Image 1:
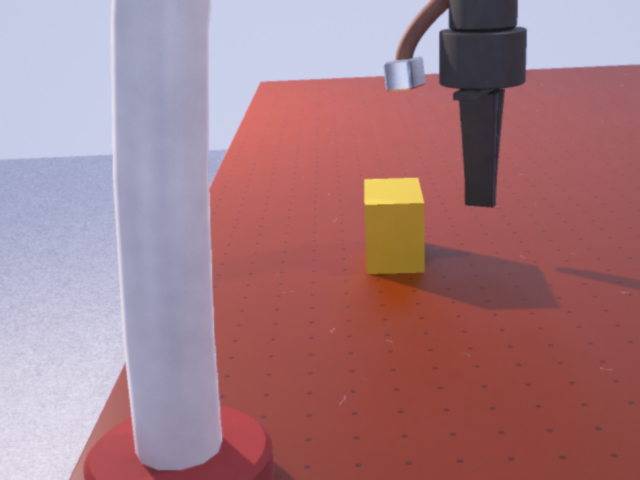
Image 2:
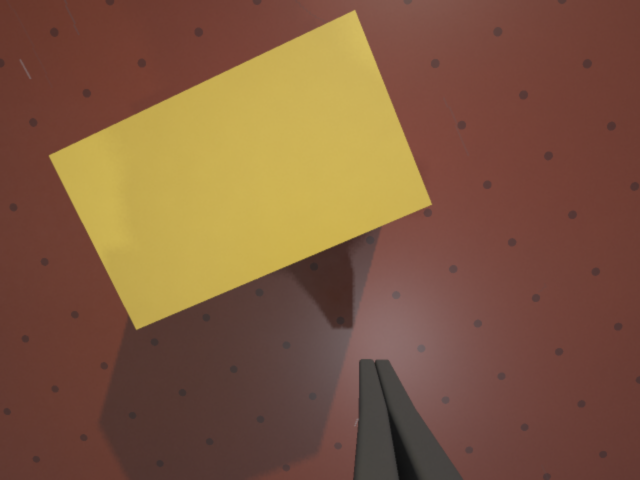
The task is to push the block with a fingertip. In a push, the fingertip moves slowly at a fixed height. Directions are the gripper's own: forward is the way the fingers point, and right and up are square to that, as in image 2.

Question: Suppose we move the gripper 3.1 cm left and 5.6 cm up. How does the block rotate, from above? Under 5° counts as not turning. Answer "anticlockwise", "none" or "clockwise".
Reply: none

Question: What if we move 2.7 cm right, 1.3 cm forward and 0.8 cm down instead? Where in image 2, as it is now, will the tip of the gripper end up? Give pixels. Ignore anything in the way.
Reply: (448, 398)
